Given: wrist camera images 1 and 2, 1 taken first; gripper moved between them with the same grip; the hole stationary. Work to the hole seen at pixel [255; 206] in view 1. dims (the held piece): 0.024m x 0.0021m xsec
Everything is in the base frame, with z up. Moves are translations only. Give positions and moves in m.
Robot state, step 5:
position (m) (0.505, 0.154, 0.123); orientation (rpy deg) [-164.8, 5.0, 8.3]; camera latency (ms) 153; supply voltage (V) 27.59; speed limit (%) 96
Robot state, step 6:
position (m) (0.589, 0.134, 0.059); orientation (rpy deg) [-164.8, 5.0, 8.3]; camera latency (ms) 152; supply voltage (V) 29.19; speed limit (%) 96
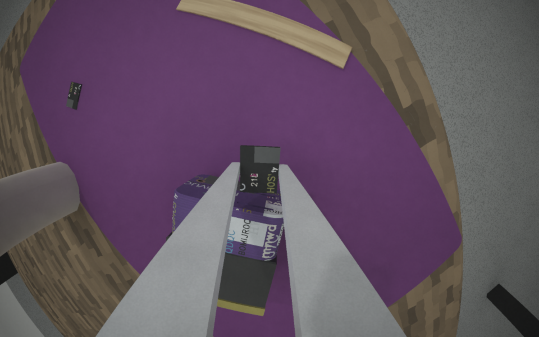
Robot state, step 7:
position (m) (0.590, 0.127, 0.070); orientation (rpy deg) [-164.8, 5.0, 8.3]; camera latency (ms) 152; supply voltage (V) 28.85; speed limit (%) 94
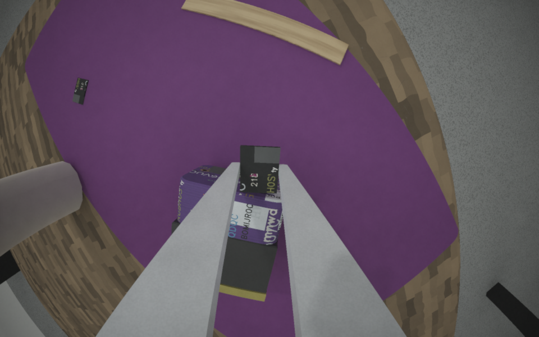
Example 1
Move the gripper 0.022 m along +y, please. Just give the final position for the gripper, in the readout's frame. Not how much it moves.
(0.590, 0.149, 0.070)

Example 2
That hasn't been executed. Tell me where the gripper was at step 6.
(0.589, 0.134, 0.059)
